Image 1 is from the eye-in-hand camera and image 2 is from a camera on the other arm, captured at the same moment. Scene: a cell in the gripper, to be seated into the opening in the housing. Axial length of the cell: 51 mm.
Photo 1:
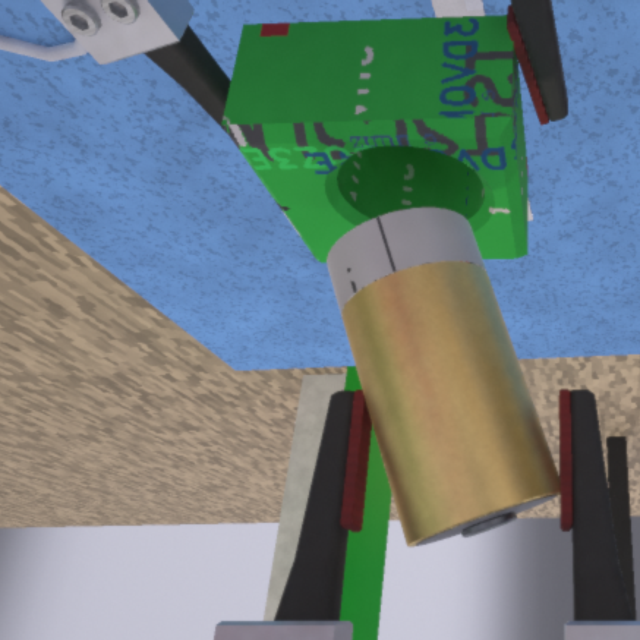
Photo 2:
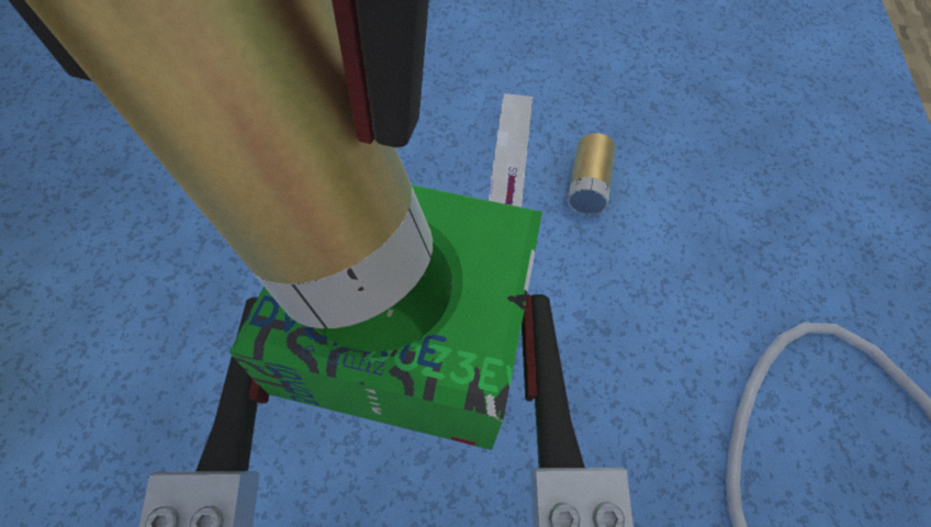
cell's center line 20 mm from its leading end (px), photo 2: (294, 161)
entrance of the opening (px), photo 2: (378, 277)
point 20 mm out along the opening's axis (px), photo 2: (364, 211)
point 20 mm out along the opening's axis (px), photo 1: (403, 292)
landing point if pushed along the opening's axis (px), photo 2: (366, 303)
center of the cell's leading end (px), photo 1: (400, 246)
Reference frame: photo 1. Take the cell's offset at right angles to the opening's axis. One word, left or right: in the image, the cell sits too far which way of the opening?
left
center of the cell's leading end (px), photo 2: (355, 262)
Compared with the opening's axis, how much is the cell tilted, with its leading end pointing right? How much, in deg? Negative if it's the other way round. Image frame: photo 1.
-20
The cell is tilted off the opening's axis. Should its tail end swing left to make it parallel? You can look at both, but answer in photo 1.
yes
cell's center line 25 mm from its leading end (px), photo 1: (441, 376)
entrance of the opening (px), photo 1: (411, 199)
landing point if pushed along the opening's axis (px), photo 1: (406, 181)
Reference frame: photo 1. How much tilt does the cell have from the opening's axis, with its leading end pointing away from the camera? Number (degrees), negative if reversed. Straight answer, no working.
-1
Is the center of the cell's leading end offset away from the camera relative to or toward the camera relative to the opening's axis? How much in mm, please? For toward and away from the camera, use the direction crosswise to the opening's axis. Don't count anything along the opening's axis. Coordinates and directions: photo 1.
5.7 mm toward
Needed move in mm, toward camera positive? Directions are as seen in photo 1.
-5.7 mm
